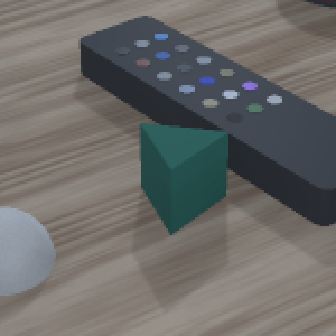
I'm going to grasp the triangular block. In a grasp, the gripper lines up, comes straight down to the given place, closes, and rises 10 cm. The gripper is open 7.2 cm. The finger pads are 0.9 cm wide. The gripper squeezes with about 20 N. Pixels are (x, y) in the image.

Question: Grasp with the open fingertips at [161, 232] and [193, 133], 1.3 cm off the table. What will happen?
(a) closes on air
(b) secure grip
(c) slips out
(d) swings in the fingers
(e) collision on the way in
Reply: b
